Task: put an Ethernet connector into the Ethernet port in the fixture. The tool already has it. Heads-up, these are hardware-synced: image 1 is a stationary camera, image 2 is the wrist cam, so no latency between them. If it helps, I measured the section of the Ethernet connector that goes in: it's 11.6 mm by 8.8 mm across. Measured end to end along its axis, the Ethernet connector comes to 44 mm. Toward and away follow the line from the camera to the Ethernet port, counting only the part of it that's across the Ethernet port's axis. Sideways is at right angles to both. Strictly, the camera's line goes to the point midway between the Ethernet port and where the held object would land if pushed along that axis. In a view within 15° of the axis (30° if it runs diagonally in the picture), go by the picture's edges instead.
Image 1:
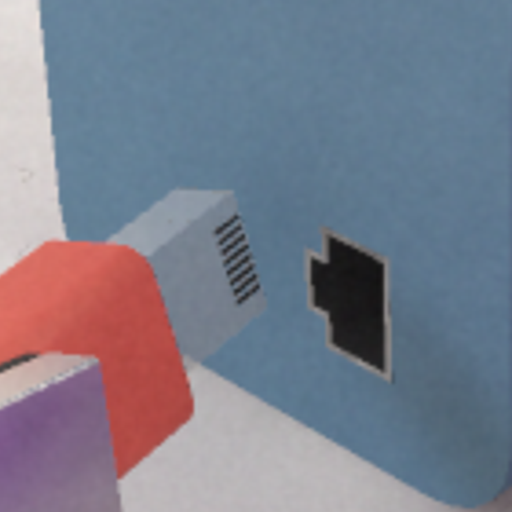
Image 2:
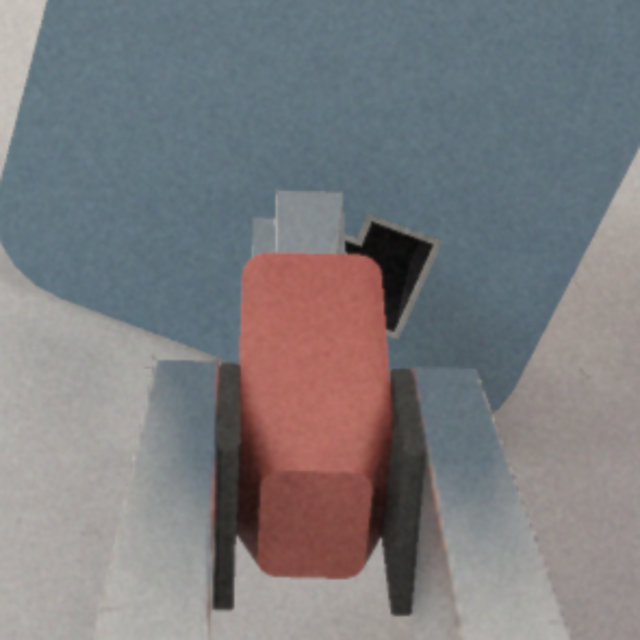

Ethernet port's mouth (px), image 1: (356, 303)
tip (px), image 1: (223, 246)
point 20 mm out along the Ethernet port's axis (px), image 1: (193, 402)
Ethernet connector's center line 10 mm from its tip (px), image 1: (155, 299)
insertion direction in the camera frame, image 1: [0.72, -0.38, 0.58]
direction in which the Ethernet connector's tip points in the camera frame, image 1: [0.58, -0.44, 0.69]
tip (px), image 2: (306, 238)
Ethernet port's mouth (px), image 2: (383, 277)
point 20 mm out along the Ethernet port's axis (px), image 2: (357, 381)
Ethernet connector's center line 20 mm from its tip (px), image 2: (309, 356)
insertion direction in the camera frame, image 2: [0.20, -0.60, 0.78]
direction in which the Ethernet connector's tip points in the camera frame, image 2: [0.03, -0.65, 0.76]
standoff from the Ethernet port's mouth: 7.1 mm
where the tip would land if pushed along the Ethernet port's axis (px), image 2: (317, 204)
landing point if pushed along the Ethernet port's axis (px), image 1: (280, 214)

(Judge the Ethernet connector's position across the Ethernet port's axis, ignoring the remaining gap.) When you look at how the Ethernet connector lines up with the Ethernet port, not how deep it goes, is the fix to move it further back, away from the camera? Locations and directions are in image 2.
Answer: Yes

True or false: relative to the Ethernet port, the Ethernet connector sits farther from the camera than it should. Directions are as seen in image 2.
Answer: False

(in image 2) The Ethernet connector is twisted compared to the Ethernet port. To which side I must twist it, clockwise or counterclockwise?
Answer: Clockwise

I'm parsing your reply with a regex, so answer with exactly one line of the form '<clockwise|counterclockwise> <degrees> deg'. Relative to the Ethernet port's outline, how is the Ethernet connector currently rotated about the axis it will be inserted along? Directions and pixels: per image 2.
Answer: counterclockwise 16 deg

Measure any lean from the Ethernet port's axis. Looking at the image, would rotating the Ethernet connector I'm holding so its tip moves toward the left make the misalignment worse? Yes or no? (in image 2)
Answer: Yes

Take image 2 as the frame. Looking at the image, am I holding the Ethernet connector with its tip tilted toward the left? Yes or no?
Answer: Yes

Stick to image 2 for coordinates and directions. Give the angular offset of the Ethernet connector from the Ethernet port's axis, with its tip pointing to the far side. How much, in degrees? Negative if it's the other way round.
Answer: -1

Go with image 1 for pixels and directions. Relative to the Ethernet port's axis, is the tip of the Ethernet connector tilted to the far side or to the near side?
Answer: far side

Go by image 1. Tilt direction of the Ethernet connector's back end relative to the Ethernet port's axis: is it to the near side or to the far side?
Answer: near side
